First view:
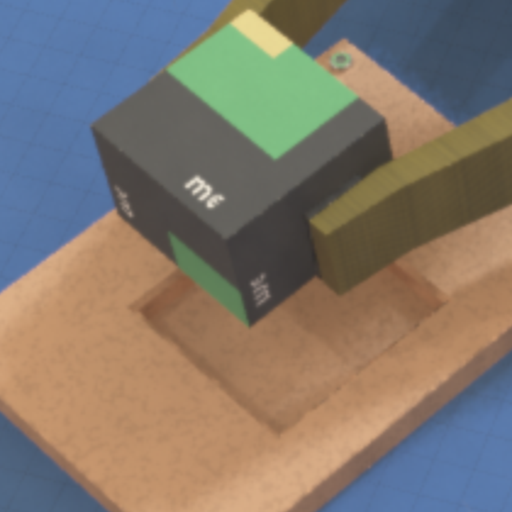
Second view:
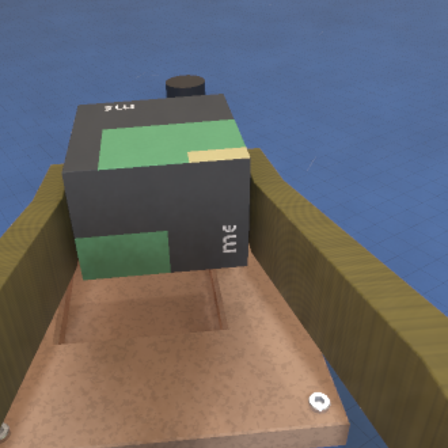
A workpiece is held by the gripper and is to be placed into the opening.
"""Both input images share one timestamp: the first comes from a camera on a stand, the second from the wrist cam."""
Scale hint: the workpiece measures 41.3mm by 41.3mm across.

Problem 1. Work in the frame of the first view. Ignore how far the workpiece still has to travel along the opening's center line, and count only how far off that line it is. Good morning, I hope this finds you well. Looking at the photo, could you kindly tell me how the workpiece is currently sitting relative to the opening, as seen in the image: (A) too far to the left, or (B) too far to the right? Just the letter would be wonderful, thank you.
A
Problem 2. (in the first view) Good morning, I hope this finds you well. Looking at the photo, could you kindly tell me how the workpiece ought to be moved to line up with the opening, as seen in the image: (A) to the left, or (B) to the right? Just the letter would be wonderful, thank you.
B
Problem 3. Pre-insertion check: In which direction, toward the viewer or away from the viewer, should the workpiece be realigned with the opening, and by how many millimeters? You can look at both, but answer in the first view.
Toward the viewer, 8.7 mm
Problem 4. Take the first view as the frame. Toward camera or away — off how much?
8.7 mm away from the camera.
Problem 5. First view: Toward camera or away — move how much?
8.7 mm toward the camera.
